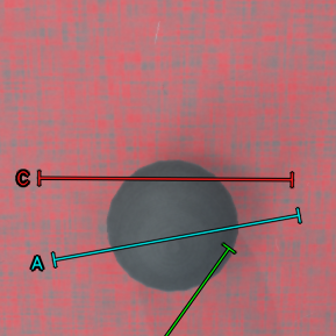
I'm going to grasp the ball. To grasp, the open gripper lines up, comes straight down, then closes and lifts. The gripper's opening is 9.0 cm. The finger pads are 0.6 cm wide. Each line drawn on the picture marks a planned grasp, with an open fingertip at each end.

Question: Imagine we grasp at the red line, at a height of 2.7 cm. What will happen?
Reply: It slips out as the fingers close.
